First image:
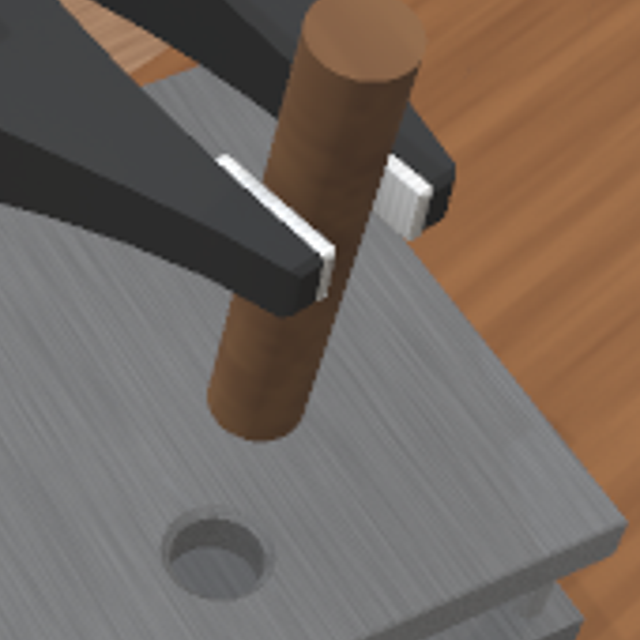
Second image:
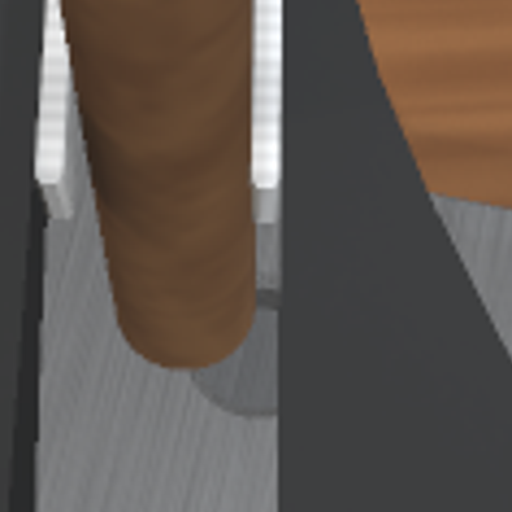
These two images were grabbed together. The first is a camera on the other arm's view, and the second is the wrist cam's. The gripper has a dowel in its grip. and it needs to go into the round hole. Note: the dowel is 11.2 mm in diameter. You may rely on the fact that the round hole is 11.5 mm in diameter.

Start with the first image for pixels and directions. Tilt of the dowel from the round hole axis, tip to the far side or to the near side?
Far side
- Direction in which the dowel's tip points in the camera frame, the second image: [-0.02, 0.51, 0.86]
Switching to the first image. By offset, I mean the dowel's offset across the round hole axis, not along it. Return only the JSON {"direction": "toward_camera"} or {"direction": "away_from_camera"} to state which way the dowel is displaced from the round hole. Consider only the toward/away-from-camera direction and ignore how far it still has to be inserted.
{"direction": "away_from_camera"}
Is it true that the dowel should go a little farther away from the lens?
No
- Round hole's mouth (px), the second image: (259, 344)
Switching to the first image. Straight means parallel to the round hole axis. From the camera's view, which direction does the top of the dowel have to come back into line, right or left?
Left
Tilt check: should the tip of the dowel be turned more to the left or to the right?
right
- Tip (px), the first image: (256, 400)
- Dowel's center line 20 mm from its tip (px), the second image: (174, 195)
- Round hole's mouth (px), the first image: (218, 552)
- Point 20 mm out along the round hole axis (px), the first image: (236, 454)
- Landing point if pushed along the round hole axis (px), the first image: (234, 510)
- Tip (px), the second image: (185, 303)
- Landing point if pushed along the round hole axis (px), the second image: (196, 378)
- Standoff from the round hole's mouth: 22 mm
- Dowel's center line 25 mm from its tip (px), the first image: (296, 265)
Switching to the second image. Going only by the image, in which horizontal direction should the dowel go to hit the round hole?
Rightward
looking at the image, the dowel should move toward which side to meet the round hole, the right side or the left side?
the right side
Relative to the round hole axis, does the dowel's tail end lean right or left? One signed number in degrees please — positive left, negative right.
-1
